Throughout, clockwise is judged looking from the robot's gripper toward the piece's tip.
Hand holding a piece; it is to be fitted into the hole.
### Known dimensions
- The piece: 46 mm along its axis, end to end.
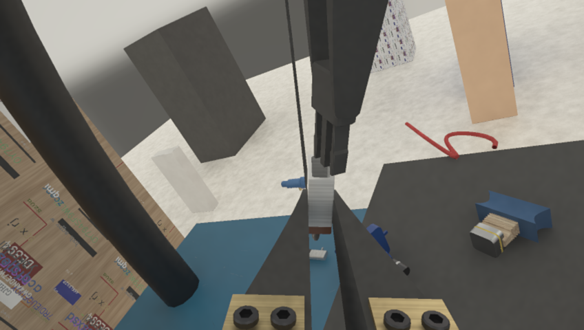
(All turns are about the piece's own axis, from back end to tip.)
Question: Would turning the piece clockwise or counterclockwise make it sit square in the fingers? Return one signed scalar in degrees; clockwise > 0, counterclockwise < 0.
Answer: 11
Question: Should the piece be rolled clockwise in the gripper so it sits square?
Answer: Yes
